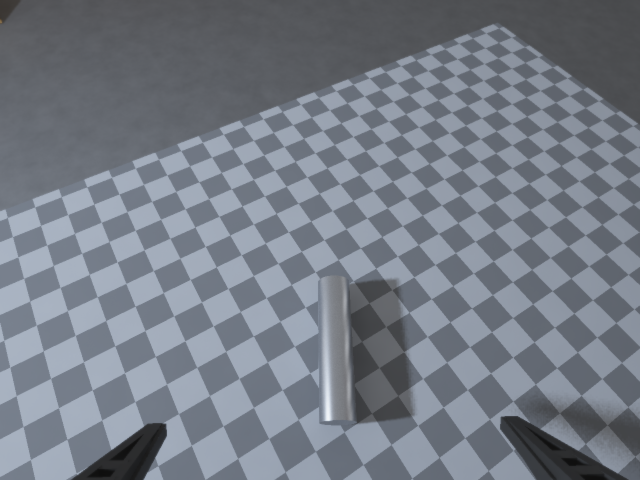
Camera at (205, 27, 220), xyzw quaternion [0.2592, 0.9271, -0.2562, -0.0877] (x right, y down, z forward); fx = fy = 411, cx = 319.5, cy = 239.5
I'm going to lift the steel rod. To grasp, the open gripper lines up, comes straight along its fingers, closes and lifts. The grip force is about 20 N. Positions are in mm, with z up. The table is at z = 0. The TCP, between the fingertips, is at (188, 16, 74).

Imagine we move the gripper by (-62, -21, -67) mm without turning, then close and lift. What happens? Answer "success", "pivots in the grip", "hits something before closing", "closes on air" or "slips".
success

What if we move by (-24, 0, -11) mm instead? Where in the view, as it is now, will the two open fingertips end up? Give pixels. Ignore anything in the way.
(240, 394) and (535, 389)

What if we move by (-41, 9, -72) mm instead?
(295, 417) and (513, 412)
